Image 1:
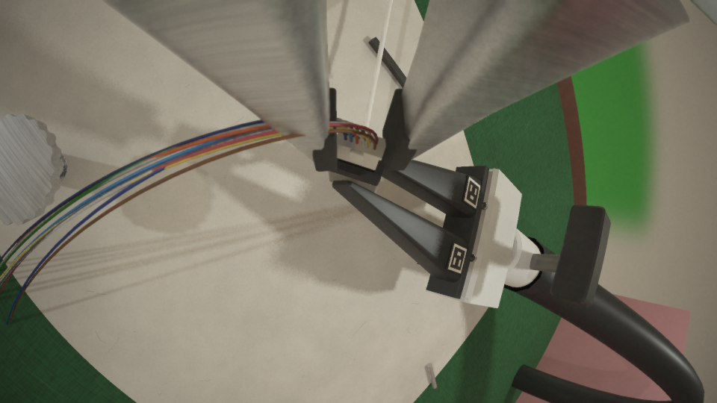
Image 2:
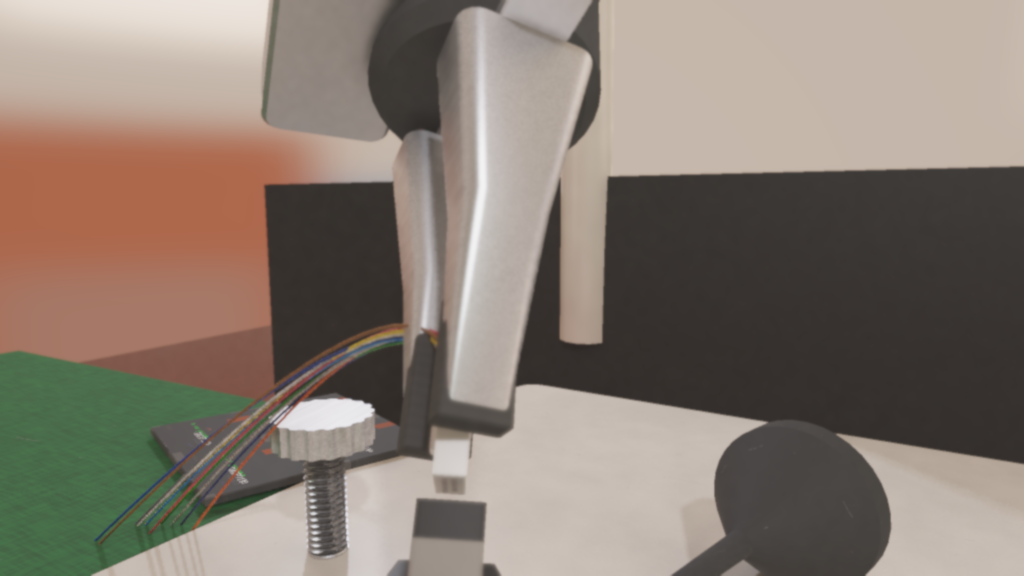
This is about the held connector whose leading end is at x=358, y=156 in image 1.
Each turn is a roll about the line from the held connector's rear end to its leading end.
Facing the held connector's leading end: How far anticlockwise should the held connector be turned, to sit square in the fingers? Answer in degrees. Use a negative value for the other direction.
-20
